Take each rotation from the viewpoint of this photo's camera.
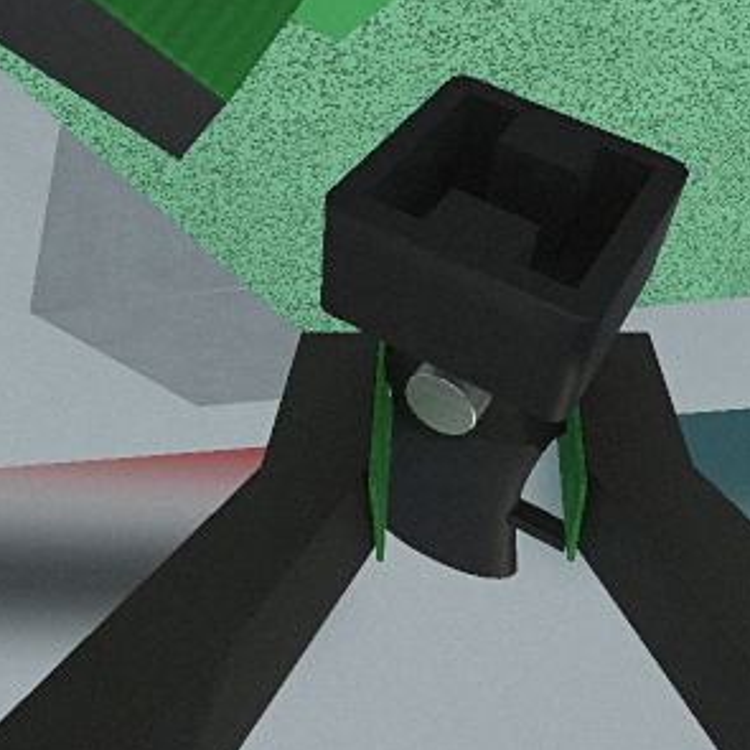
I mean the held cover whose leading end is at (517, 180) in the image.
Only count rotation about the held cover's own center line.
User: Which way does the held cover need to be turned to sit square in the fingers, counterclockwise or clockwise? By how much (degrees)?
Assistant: 28° counterclockwise
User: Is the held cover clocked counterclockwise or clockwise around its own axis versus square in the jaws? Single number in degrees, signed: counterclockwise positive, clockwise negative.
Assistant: -28
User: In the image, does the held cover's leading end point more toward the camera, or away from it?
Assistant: toward
